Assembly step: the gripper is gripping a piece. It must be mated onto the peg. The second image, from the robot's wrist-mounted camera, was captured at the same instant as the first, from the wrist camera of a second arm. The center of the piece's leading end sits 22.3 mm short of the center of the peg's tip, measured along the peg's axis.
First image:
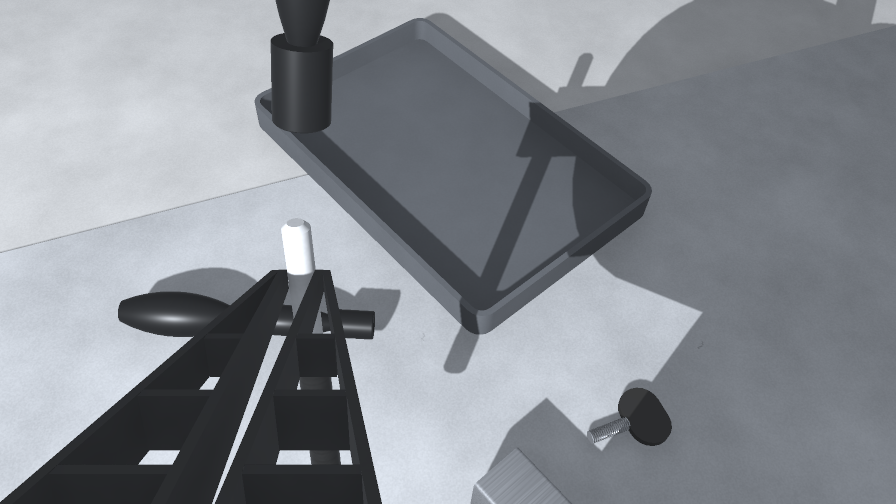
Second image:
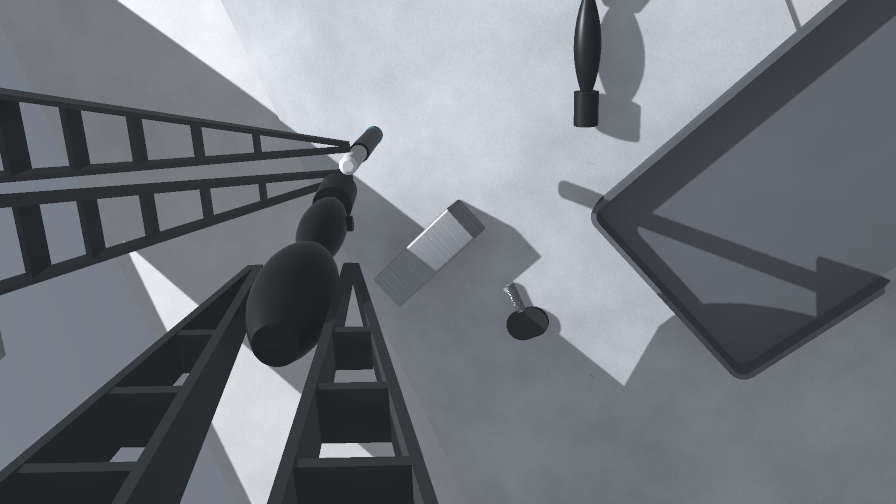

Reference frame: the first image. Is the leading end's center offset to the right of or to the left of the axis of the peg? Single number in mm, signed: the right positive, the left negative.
3.6

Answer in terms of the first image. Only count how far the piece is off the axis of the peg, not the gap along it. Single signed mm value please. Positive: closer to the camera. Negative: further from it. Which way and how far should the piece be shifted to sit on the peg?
-1.1

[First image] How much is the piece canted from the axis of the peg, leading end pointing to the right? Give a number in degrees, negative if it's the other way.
-6

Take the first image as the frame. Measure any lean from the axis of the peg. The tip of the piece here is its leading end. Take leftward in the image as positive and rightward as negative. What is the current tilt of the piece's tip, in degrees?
6°

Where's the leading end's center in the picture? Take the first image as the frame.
x=301, y=121

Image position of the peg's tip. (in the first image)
x=295, y=222

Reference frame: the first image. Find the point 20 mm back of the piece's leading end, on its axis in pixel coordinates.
x=302, y=14

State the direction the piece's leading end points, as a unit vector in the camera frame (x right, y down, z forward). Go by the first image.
[-0.11, 0.84, 0.54]

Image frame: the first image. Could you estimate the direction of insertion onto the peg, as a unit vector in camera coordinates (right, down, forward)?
[0.00, 0.83, 0.55]

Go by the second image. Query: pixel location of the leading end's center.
x=338, y=190

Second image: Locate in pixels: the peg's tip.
x=347, y=166

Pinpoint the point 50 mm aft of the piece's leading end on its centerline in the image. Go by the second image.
x=313, y=251

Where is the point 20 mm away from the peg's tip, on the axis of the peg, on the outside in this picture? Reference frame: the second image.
x=339, y=176

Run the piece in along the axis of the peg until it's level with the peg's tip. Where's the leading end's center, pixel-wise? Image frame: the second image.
x=347, y=177

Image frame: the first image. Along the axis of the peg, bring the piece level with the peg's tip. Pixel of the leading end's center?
x=313, y=223

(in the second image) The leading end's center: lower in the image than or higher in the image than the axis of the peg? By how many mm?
Lower, 3.7 mm

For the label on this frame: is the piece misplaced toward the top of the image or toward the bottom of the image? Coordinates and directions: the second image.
Bottom
